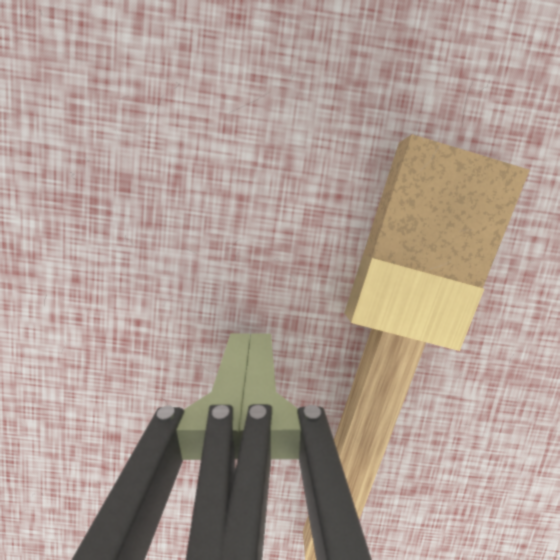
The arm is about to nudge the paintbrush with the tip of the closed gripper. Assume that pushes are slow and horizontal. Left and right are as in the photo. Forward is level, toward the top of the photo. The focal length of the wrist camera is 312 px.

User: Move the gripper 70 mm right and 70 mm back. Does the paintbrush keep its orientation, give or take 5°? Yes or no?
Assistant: No

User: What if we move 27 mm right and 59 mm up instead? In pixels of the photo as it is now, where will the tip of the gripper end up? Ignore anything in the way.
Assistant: (350, 451)

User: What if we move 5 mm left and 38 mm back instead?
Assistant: (242, 430)

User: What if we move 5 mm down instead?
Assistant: (252, 341)
